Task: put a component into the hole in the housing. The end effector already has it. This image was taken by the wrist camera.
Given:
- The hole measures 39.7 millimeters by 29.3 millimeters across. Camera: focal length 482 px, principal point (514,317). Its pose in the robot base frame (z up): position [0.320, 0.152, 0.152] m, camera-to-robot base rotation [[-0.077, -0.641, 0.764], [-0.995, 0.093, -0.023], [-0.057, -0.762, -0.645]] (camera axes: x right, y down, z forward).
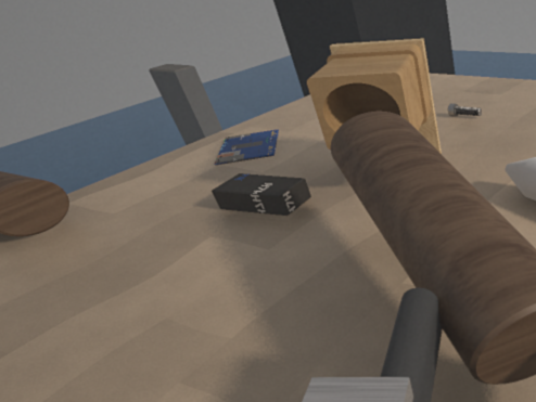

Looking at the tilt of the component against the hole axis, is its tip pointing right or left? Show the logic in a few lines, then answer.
Tip at (374,143)
50 mm back along its center line: (415,194)
If it were straight, that would be at (343,194)
The difference has a component of 66.6 px right
At about 2.69 px/mm, that's 66.6 / 2.69 = 24.8 mm
Its rear end leans asin(24.8 / 50) = 30° that way, so its tip points left
Answer: left

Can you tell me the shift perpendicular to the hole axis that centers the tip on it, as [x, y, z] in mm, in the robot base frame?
[1.3, 15.9, 0.2]

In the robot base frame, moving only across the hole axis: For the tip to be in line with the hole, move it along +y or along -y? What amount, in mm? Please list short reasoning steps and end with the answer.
Move right ≈ -16.0 mm, along [-0.08, -1.00, -0.06]
Move toward the bottom of the picture ≈ 0.7 mm, along [0.00, 0.06, -1.00]
y: -16.0 × -1.0 + 0.7 × 0.06 = 16.0 mm
Answer: +y, 16.0 mm

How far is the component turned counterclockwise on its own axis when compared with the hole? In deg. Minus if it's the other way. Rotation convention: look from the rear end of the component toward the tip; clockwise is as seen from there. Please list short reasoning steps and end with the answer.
Across its tip, its midline runs from (333,151) to (412,135)
Matched to the hole, that would run from (334,153) to (412,133)
So it's rolled about 3° clockwise
Answer: -3

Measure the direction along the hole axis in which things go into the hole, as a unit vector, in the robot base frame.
[1.00, -0.08, 0.00]

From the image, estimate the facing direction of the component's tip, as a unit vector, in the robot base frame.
[0.90, 0.42, 0.10]

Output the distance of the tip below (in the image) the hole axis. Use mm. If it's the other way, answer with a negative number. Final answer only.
-0.7

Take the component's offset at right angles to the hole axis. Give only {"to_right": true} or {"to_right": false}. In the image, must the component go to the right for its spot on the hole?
{"to_right": false}

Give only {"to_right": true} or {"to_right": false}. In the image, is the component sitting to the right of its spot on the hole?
{"to_right": true}

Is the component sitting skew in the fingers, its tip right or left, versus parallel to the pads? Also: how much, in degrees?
left, 30 degrees

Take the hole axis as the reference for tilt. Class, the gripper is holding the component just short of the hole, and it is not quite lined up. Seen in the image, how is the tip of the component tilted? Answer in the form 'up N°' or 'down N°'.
up 4°
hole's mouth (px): (362,113)
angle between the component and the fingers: 30 degrees
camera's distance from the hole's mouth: 27.9 cm
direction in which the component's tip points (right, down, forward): [-0.49, -0.61, 0.62]
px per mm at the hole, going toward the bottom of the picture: 2.1
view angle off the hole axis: 24 degrees
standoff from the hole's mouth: 42.9 mm
